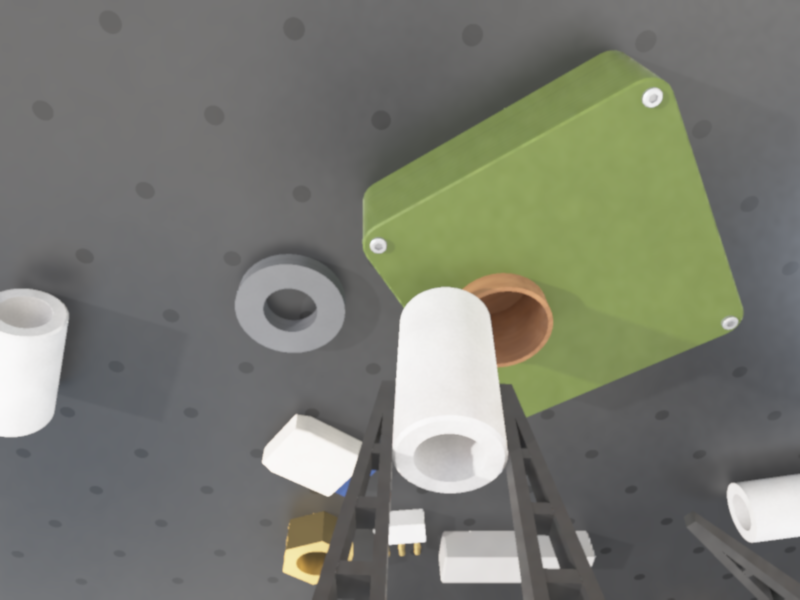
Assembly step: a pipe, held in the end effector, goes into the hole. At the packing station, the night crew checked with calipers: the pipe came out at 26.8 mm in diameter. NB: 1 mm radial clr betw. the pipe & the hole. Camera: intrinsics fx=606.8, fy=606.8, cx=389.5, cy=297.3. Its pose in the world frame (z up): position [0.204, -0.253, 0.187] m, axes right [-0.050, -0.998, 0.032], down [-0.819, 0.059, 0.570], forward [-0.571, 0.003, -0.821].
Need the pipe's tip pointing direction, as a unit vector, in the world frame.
[0.01, -0.09, -1.00]
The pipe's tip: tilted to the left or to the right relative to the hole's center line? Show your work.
Tip at [445, 324]
50 mm back along its center line: [449, 456]
If it were straight, that would be at [468, 455]
The difference has a component of 18.3 px to the left
At about 4.32 px/mm, that's 18.3 / 4.32 = 4.2 mm
Its tail end leans asin(4.2 / 50) = 5° that way, so its tip points to the right
Answer: right
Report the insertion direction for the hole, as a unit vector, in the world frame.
[0.00, 0.00, -1.00]
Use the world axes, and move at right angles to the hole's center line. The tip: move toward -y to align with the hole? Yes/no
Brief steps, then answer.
Move to the right ≈ 16.6 mm, along [0.21, -0.98, 0.00]
Move further from the camera ≈ 11.3 mm, along [-0.98, -0.21, 0.00]
y: 16.6 × -0.98 + 11.3 × -0.21 = -18.6 mm
Answer: yes
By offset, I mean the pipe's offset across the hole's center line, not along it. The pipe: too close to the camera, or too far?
Too close
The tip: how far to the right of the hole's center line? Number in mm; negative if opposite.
-16.6
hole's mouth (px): [502, 329]
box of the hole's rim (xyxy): [456, 291, 548, 363]
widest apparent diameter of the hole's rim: 93 px
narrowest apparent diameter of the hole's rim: 71 px
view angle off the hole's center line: 40°
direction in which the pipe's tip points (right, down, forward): [0.05, -0.58, 0.81]
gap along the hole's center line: 5.7 mm
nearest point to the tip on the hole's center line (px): [505, 340]
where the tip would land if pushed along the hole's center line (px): [443, 313]
